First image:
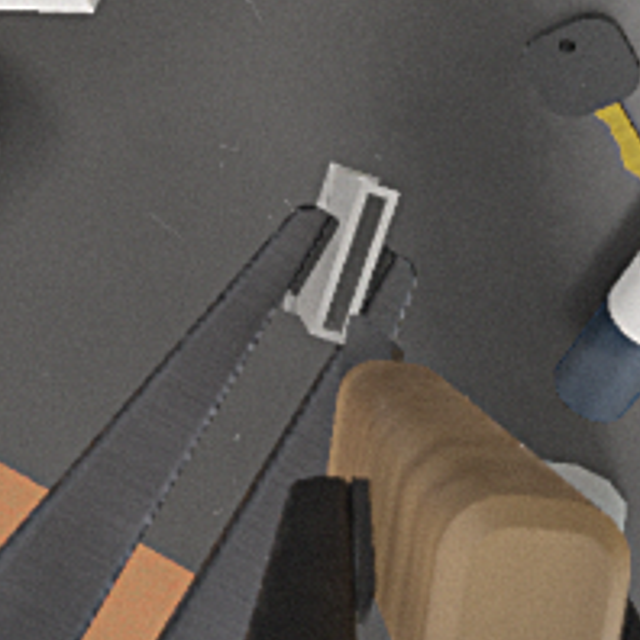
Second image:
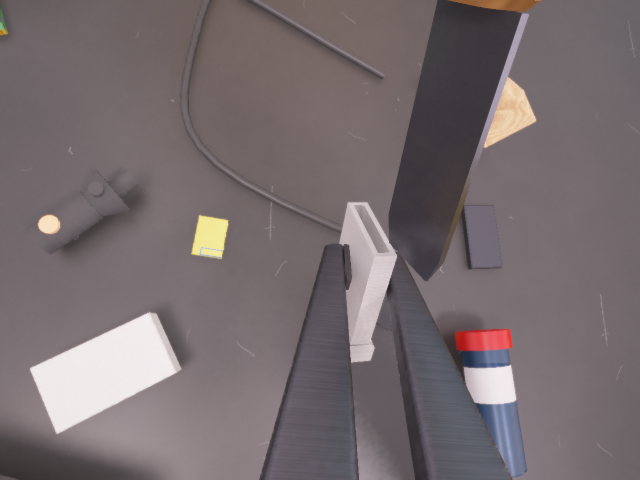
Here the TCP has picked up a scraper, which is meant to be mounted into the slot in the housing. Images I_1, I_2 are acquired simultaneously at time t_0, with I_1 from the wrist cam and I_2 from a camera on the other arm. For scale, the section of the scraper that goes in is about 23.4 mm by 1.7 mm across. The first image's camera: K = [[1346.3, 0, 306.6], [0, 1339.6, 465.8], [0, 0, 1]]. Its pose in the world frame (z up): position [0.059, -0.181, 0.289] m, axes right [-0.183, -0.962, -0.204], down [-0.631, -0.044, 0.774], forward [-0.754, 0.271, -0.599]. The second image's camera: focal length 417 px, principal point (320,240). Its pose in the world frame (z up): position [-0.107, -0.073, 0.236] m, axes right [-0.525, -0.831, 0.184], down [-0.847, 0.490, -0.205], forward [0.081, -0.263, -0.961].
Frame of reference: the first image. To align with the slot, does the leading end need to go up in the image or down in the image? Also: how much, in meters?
up, 0.019 m
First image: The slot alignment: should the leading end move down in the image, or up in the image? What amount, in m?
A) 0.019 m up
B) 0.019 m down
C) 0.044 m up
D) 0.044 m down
A
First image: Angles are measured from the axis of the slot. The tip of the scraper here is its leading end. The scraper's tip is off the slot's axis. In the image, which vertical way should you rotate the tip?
Up
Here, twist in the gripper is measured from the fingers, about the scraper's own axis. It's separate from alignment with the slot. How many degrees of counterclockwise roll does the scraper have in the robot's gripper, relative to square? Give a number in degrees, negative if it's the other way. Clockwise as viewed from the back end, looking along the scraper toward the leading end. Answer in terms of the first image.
0
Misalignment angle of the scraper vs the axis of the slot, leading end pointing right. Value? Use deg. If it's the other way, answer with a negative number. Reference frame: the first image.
1
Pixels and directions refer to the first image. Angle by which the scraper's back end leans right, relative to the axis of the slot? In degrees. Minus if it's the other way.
-1
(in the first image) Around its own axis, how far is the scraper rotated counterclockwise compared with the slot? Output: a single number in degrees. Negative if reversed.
11
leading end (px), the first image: (342,373)
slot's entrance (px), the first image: (354,264)
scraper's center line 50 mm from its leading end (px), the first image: (375,420)
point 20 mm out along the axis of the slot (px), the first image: (368,276)
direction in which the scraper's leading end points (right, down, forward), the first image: [-0.07, -0.20, 0.98]
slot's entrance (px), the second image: (370,227)
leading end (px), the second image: (407,260)
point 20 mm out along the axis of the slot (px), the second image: (385,169)
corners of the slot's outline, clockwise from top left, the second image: (353,205), (364,205), (390,252), (378,252)
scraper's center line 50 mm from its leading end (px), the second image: (460,69)
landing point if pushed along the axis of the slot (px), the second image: (405,266)
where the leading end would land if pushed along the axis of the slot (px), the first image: (341,371)
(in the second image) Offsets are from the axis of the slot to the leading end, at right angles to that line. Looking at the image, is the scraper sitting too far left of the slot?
No
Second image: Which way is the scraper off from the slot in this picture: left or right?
right
